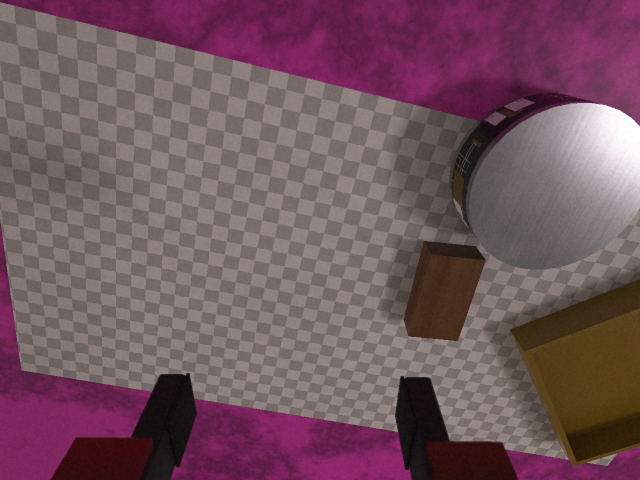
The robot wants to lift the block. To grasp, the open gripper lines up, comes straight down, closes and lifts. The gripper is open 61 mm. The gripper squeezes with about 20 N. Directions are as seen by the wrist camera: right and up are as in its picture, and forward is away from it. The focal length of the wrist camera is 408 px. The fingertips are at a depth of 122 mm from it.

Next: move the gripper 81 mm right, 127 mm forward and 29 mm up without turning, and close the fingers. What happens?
It's held firmly, and lifts cleanly.
